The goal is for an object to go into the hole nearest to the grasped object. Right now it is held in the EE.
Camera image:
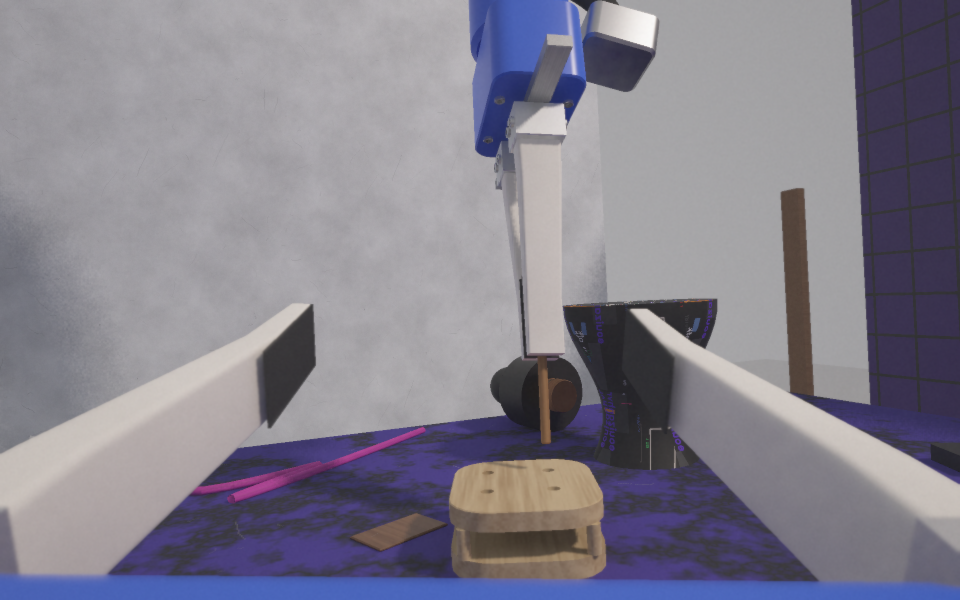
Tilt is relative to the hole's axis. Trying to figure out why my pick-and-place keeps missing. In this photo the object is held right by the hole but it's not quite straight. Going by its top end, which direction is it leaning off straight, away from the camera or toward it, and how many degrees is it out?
Away from the camera, 14°
